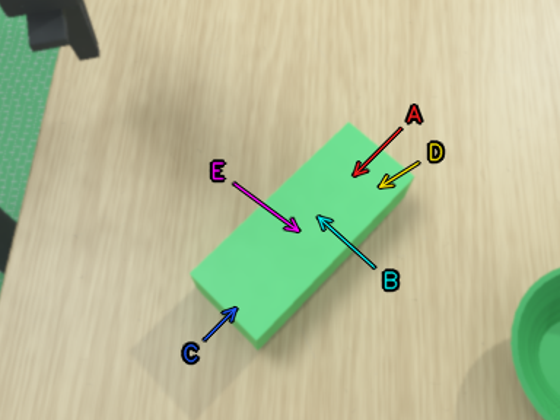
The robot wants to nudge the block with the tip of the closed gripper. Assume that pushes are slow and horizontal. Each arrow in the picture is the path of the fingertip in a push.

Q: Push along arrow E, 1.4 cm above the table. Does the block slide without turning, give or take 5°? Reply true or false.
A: true
